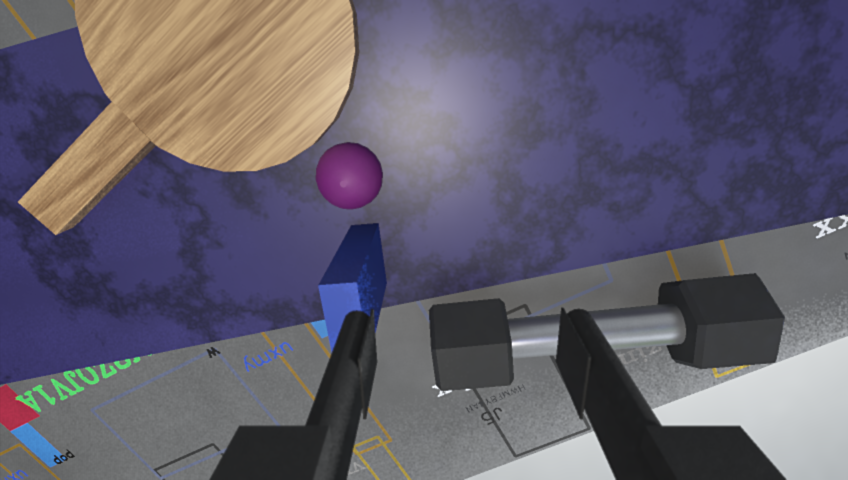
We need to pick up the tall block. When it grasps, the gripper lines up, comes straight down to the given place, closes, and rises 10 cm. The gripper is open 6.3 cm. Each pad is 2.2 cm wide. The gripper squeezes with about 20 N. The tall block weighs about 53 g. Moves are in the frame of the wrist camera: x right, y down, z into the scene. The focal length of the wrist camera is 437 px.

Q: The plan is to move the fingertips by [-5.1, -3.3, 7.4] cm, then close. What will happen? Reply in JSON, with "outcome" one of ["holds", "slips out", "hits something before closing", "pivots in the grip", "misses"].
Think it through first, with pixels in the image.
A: Open fingertips: [292, 240] and [413, 238]
Their height above the table: 4.5 cm
Way in: clear.
The fingers overlap it by 3.7 cm from their tips.
Width at the pads: 1.7 cm
Once gripped, the pads press on it head-on.
Weight: about 53 g
Center of mass: [359, 283], 2.0 cm horizontally from the middle of where it's gripped
The pads can hold that.
Answer: {"outcome": "holds"}
